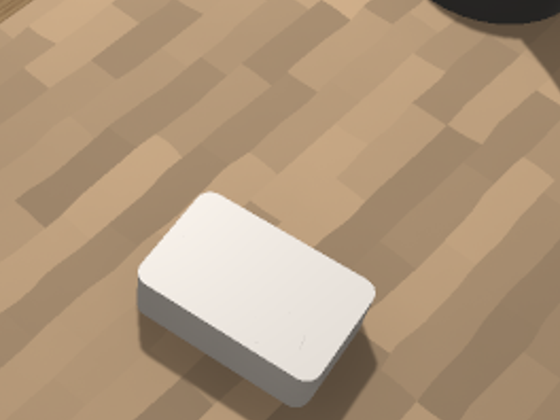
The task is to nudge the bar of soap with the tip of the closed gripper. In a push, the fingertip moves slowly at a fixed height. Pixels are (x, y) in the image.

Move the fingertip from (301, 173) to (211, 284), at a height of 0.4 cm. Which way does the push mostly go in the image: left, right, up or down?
down

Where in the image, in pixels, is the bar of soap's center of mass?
(252, 297)

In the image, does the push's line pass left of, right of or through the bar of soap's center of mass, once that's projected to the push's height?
Left of it

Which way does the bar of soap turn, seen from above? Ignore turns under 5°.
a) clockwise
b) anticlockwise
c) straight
b
